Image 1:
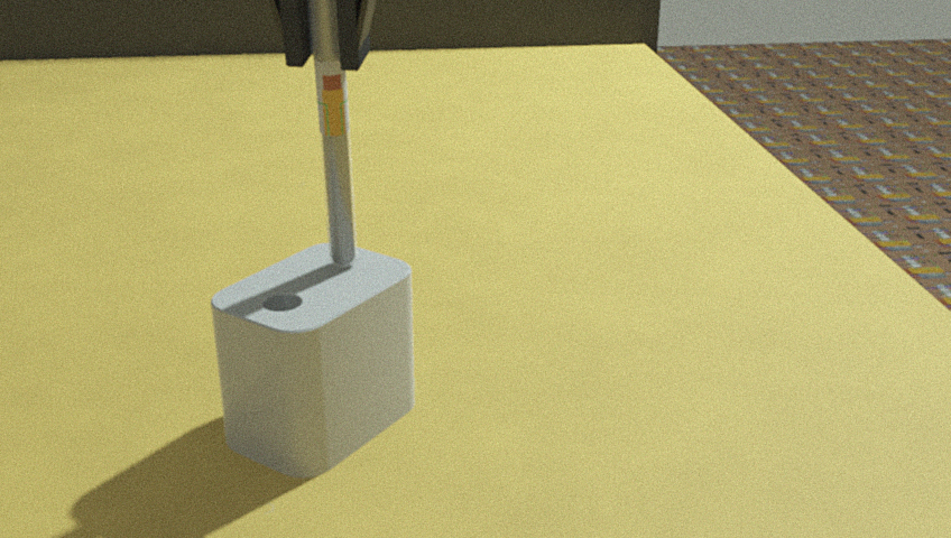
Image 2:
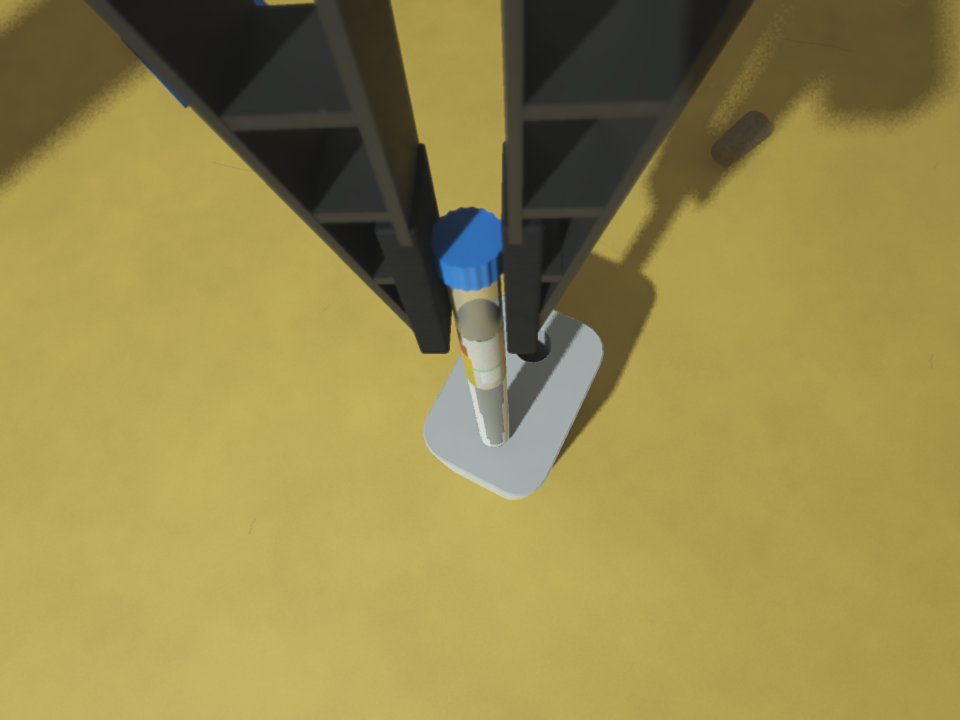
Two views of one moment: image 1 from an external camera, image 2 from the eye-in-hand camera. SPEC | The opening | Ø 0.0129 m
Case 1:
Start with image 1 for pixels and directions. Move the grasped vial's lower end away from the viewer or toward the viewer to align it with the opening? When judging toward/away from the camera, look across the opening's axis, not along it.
Toward

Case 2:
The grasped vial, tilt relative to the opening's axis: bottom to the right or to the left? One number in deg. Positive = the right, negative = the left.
1

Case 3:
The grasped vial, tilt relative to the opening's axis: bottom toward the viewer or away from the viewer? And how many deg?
9 degrees away

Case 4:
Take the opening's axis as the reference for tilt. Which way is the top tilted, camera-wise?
Toward the camera.
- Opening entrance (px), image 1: [282, 302]
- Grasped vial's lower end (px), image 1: [343, 260]
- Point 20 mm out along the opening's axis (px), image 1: [277, 246]
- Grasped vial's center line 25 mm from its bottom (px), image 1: [339, 199]
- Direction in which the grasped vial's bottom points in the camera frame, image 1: [-0.01, 0.83, 0.56]
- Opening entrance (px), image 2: [532, 344]
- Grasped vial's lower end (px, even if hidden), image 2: [495, 433]
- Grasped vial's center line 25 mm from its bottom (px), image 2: [491, 408]
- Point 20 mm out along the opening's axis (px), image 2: [536, 325]
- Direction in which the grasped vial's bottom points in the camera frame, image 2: [0.07, 0.43, 0.90]
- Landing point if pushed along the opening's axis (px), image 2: [495, 434]
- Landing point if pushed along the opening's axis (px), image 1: [343, 265]

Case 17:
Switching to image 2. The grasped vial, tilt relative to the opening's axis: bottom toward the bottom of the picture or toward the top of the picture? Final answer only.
Down

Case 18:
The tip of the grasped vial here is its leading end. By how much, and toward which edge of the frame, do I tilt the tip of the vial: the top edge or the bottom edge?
9° toward the top edge

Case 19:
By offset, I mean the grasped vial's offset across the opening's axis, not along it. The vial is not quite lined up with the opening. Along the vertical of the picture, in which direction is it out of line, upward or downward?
Downward
